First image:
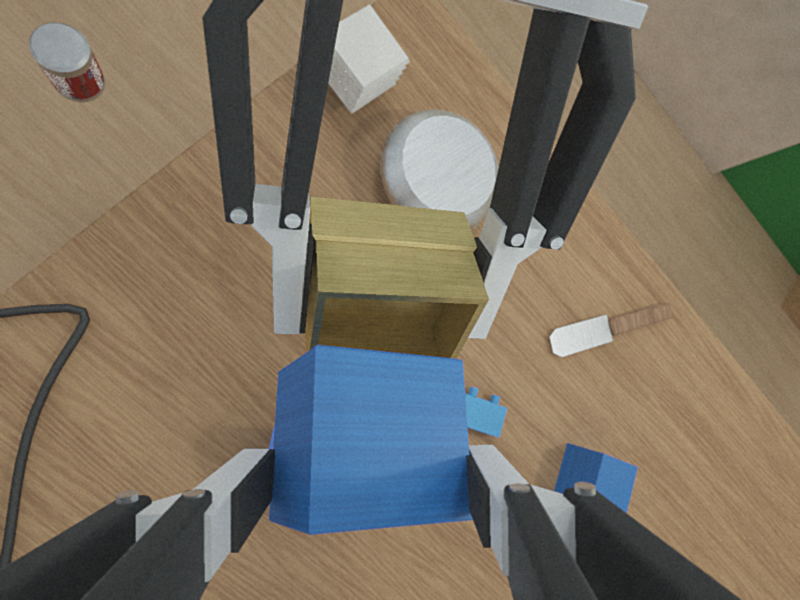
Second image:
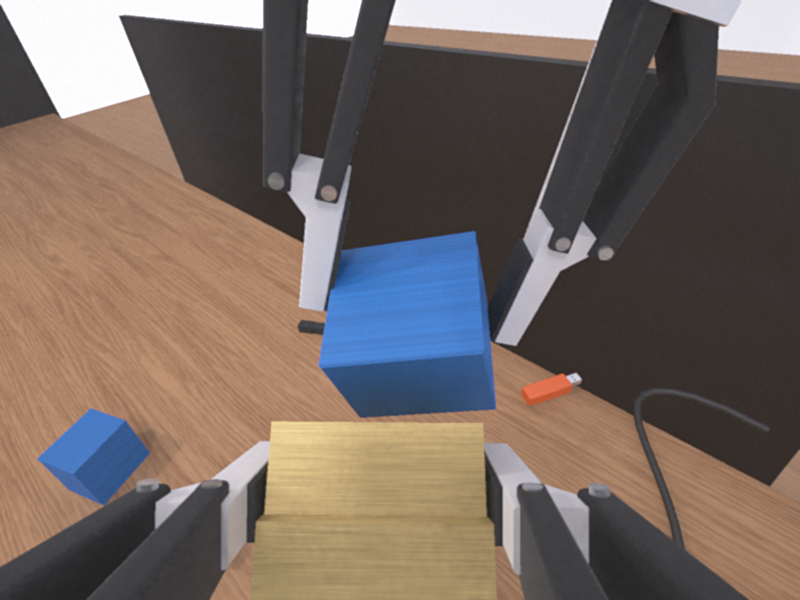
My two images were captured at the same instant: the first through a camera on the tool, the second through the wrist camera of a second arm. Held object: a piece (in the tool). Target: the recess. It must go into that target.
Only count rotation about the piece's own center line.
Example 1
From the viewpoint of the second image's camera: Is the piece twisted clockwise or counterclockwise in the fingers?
Counterclockwise
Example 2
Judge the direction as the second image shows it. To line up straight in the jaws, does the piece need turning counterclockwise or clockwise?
Clockwise
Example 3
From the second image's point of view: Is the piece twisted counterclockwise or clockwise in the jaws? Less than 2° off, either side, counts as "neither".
Counterclockwise
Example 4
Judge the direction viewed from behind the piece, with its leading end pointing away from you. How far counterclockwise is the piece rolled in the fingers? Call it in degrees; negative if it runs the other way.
-28
